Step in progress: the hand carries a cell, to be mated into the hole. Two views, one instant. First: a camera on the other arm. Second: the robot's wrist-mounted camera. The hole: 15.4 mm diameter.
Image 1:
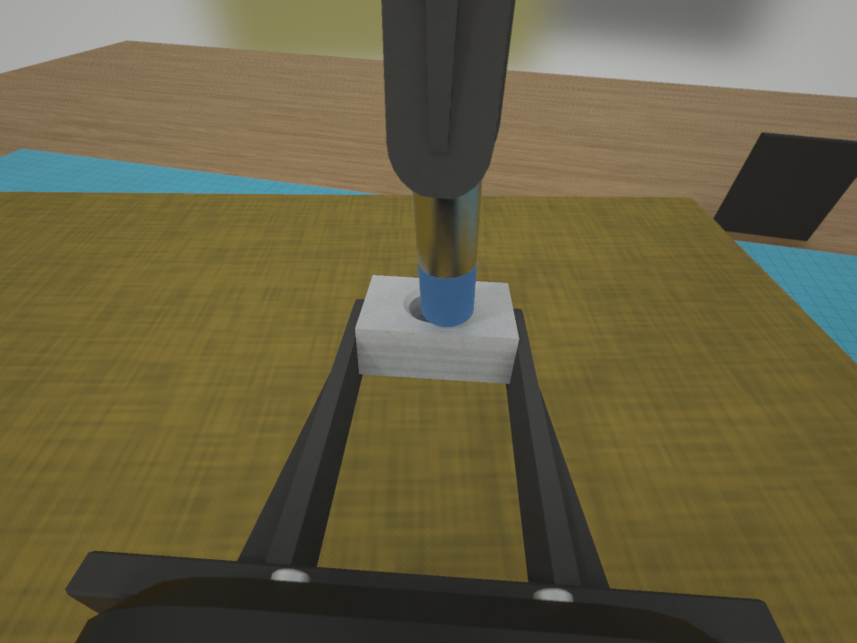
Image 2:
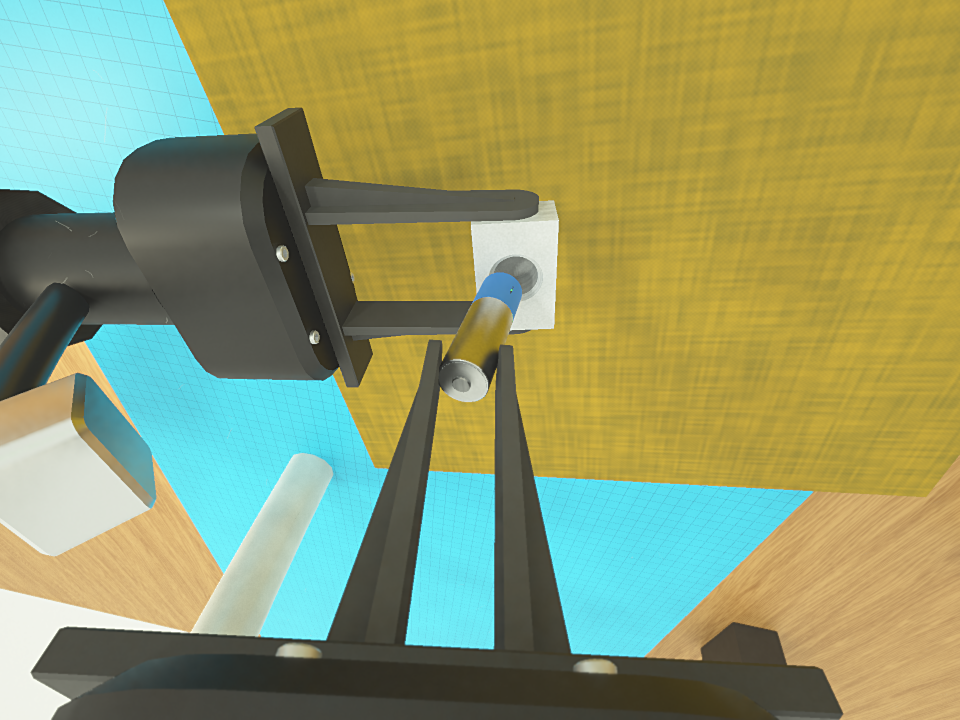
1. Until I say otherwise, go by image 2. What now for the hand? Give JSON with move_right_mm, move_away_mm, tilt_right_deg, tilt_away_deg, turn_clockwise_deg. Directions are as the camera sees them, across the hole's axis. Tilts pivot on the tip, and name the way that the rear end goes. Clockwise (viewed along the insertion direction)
{"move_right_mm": 4.9, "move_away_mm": -3.2, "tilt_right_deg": 12, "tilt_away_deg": 4, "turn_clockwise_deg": 0}
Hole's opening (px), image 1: (436, 303)
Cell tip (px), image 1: (447, 308)
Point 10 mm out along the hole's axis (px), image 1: (437, 272)
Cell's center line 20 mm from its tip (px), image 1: (447, 249)
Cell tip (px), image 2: (501, 290)
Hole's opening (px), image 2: (515, 279)
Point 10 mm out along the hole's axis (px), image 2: (516, 294)
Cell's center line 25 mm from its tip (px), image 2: (484, 330)
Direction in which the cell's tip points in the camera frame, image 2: [0.24, -0.59, 0.77]
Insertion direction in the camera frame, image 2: [0.03, -0.65, 0.76]
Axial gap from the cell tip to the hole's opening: 2.1 mm
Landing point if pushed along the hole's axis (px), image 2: (501, 287)
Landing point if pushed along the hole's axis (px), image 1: (446, 314)
